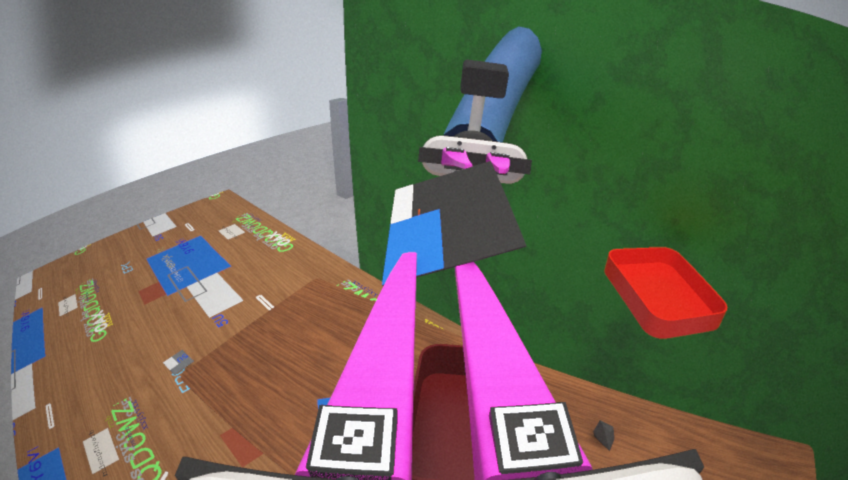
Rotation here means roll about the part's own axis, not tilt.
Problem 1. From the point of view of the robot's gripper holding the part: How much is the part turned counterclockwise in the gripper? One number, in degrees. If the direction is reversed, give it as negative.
+19

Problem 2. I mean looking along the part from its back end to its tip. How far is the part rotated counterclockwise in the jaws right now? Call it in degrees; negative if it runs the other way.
+19

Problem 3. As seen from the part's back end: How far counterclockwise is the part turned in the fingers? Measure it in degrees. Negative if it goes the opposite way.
+19

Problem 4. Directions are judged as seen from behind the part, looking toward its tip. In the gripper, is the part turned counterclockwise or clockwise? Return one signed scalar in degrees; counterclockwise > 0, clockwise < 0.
+19
